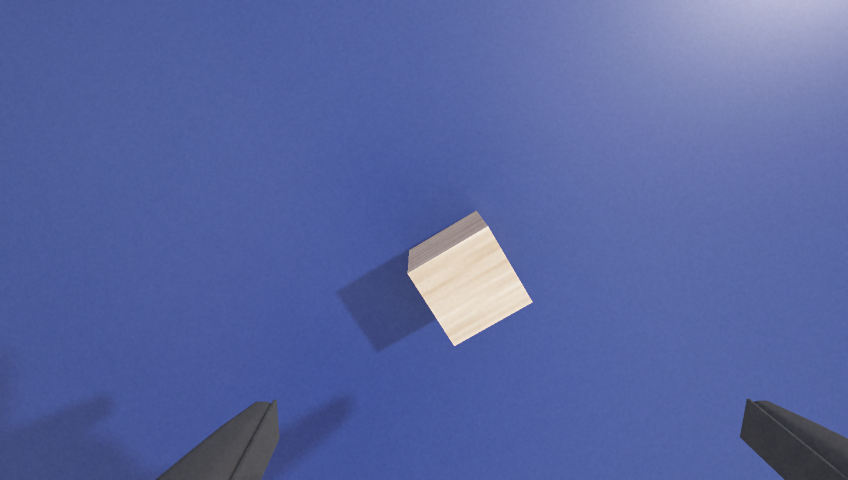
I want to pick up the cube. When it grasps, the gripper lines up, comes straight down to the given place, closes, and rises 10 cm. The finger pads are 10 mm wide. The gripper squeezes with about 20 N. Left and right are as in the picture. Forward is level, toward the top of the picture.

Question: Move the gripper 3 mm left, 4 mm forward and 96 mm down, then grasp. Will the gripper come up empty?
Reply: No.

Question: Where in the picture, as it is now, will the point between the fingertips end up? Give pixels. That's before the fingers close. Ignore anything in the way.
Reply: (461, 274)
